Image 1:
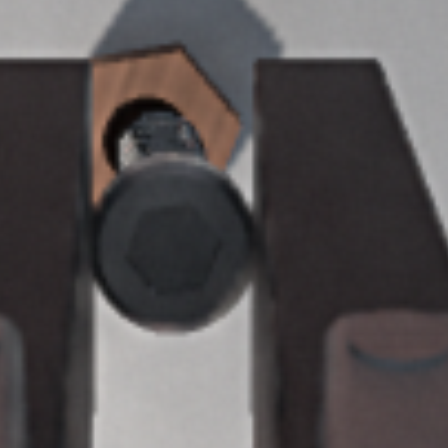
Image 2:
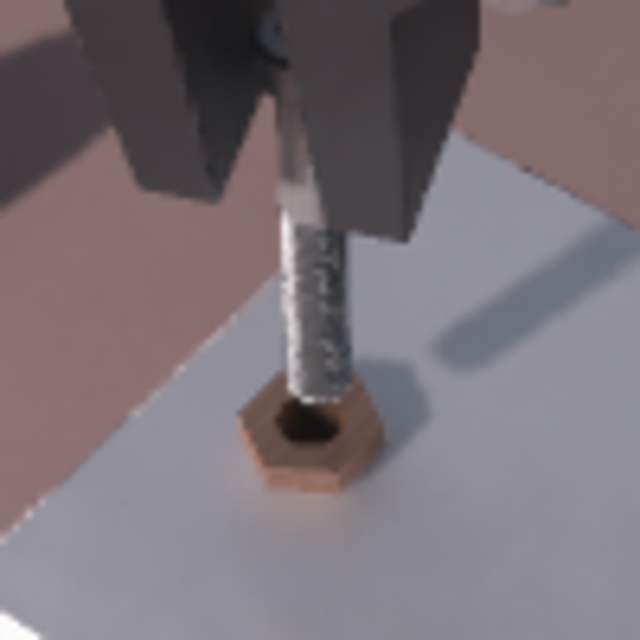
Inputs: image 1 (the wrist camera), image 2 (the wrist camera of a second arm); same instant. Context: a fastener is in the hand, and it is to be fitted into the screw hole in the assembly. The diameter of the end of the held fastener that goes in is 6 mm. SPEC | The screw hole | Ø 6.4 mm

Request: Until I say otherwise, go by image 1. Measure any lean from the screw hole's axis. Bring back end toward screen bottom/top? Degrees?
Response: Toward screen bottom, 6°

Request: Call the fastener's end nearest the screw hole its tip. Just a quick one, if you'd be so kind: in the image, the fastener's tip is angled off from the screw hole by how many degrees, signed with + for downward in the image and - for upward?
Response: +6°

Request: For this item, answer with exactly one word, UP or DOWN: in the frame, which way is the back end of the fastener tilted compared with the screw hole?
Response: UP

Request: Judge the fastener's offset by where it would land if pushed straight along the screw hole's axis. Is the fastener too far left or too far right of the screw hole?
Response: right

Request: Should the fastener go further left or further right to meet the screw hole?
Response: left
